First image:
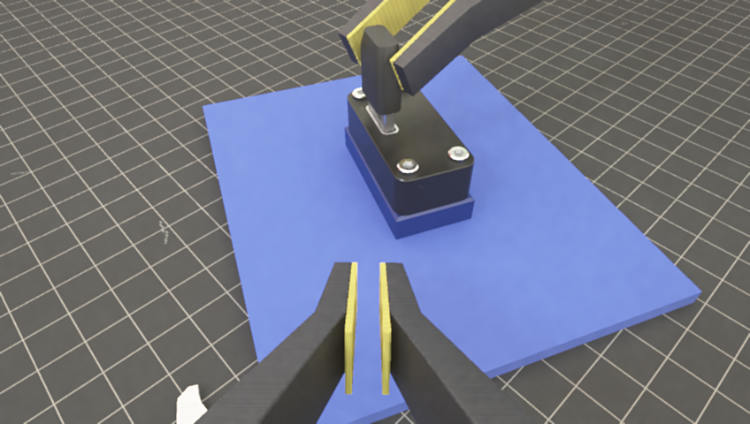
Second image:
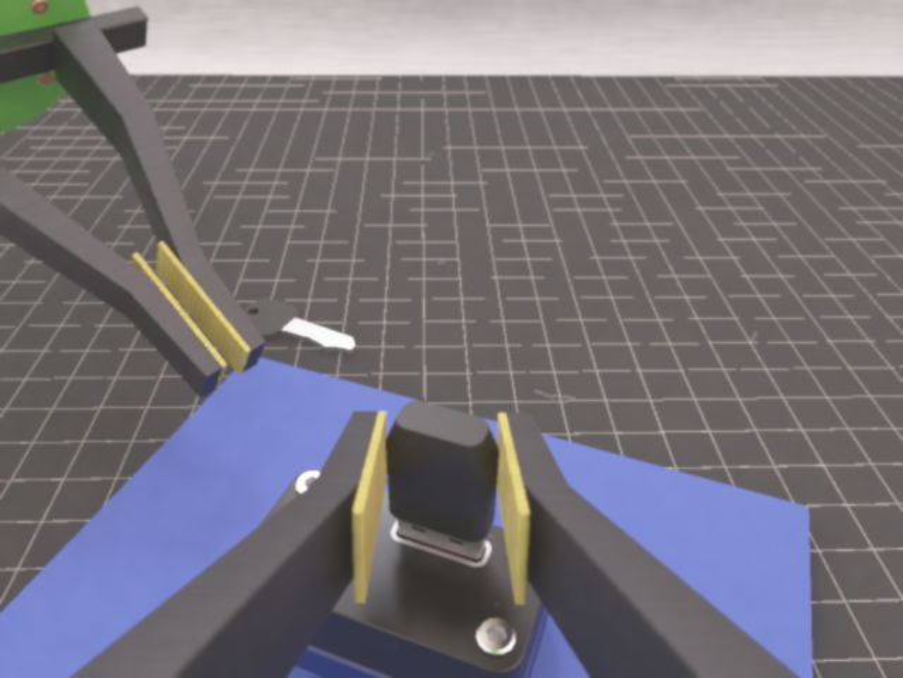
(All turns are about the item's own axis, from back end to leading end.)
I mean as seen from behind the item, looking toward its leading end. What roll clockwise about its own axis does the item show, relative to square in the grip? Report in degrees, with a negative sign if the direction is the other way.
21

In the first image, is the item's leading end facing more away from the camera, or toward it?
away

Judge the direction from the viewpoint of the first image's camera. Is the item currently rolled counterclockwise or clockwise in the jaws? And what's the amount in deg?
clockwise, 21°
